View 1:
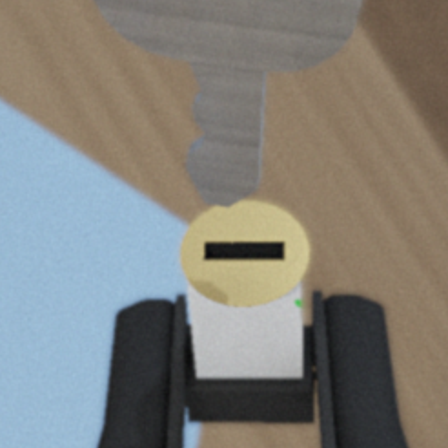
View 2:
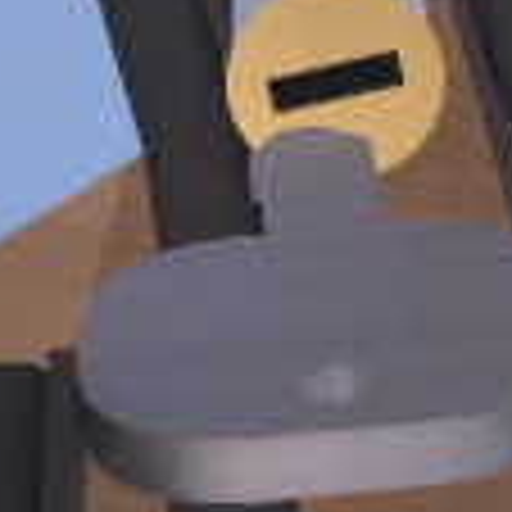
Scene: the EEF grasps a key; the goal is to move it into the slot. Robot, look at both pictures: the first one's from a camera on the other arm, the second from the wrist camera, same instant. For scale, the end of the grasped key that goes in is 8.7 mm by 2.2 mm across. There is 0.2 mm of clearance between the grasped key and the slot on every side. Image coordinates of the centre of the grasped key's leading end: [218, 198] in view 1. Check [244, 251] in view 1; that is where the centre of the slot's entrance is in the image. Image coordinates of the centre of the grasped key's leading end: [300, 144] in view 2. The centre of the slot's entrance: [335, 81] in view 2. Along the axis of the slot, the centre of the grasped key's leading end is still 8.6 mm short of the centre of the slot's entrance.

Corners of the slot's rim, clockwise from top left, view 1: [204, 241], [284, 241], [285, 261], [203, 261]
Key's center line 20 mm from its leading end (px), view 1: [222, 47]
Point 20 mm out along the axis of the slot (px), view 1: [237, 126]
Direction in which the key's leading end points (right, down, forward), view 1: [-0.03, 0.85, 0.52]
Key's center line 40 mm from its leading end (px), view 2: [341, 414]
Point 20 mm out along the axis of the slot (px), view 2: [344, 226]
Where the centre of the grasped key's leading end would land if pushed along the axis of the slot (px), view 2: [298, 86]
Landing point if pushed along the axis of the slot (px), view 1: [222, 249]
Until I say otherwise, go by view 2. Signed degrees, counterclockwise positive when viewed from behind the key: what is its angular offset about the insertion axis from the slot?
-9.3
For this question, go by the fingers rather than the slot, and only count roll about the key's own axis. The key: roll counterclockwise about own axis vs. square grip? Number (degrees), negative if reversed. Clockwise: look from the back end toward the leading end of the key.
0.2
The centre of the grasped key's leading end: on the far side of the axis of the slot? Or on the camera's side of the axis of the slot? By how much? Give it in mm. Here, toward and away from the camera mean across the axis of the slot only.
0 mm
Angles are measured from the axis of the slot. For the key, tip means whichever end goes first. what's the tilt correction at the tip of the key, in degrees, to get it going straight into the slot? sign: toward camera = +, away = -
+7.0°
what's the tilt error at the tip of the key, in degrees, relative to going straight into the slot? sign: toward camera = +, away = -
-7.0°
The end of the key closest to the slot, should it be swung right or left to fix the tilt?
It should be swung right.
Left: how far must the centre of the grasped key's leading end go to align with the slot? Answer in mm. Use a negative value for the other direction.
-2
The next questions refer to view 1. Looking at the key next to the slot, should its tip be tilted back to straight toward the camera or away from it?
Its tip should be tilted back away from the camera.
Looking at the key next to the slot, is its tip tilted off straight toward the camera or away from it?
Its tip is tilted off toward the camera.
